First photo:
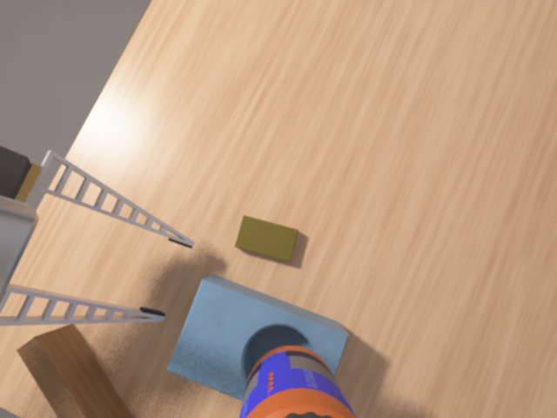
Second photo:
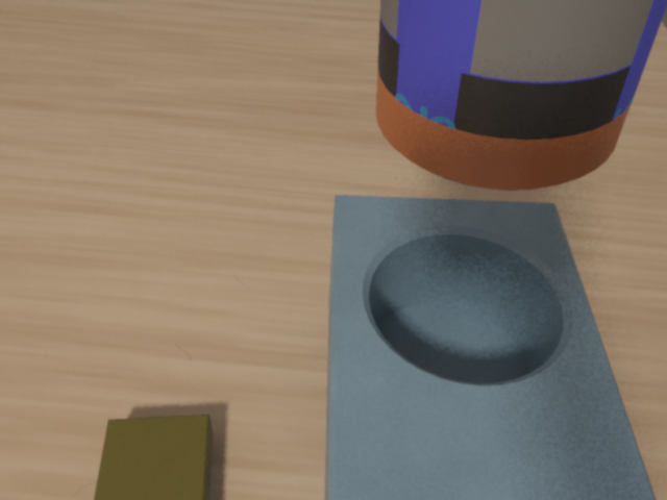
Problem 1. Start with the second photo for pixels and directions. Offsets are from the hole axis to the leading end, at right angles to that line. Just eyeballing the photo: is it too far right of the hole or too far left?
It's too far left.
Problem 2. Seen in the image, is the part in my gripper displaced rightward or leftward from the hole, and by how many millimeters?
Leftward, 5.2 mm
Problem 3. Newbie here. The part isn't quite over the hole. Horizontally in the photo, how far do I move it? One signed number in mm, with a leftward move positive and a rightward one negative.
-5.2 mm
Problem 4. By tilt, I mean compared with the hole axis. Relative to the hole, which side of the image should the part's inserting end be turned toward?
Left
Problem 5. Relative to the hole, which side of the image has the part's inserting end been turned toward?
Right
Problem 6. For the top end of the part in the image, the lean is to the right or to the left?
left
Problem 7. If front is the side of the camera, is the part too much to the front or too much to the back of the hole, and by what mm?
Too much to the back, 5.6 mm.
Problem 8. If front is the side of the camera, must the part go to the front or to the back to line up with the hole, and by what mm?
To the front, 5.6 mm.
